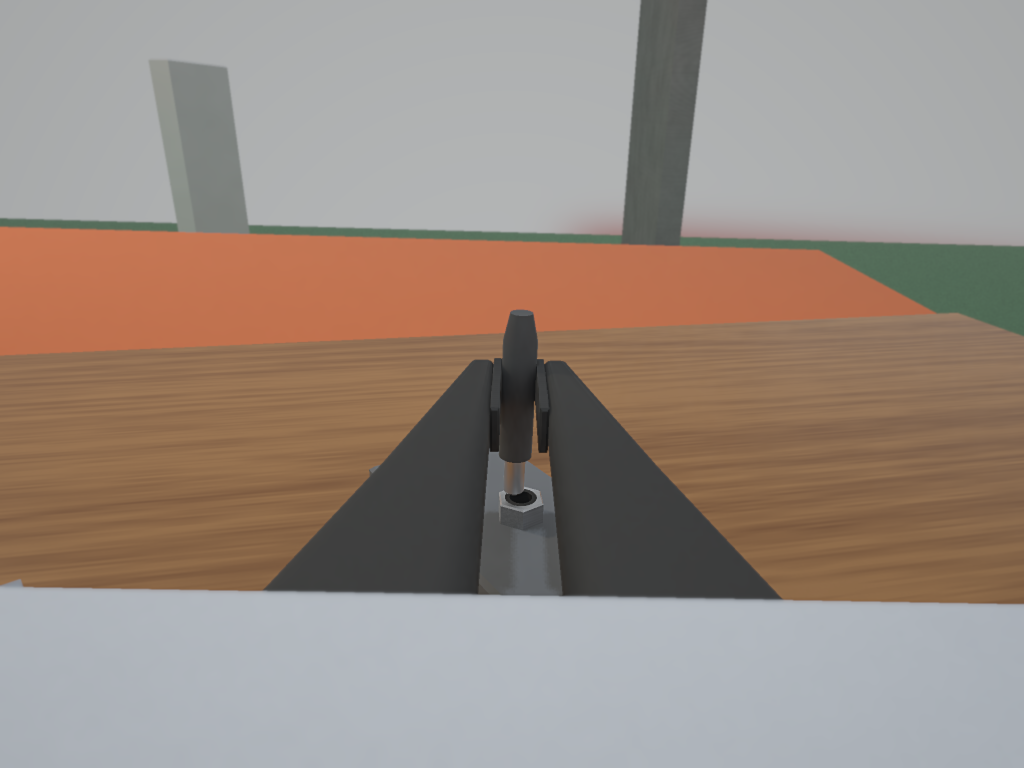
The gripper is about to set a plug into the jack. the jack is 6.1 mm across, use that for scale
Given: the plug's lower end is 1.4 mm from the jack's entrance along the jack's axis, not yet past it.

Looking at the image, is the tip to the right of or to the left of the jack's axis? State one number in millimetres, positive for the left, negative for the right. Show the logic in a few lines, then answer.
Tip at [513, 491], jack at [520, 497]
Gap along the axis ≈ 1.4 mm
Pushed straight in, it lands at [513, 495]
Its miss has a component of 7.6 px to the left
Scale that way ≈ 3.75 px/mm
Offset = 7.6 / 3.75 = 2.0 mm
=> 2.0

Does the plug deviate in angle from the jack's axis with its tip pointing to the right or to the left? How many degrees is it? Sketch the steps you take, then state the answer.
Tip at [513, 491]
30 mm back along its center line: [518, 387]
If it were straight, that would be at [515, 387]
The difference has a component of 2.8 px to the right
At about 4.02 px/mm, that's 2.8 / 4.02 = 0.7 mm
Its back end leans asin(0.7 / 30) = 1° that way, so its tip points to the left
=> Left, 1 degree

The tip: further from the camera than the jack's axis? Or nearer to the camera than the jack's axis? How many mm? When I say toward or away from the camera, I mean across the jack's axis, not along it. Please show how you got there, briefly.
Tip at [513, 491], jack at [520, 497]
Gap along the axis ≈ 1.4 mm
Pushed straight in, it lands at [513, 495]
Its miss has a component of 1.1 px further from the camera
Scale that way ≈ 2.04 px/mm
Offset = 1.1 / 2.04 = 0.5 mm
=> Further, 0.5 mm

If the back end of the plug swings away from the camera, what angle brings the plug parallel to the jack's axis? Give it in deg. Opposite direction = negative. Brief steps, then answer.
If it were straight, the plug would be seen about 58° from end-on
It's seen about 59° from end-on
Its back end leans 59 - 58 = 1° further from the camera, so its tip points nearer to the camera
=> -1

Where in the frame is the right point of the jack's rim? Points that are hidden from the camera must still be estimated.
[532, 497]

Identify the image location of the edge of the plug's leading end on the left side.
[506, 491]

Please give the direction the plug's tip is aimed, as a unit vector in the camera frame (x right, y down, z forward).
[-0.04, 0.93, 0.38]

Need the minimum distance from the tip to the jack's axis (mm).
2.1 mm
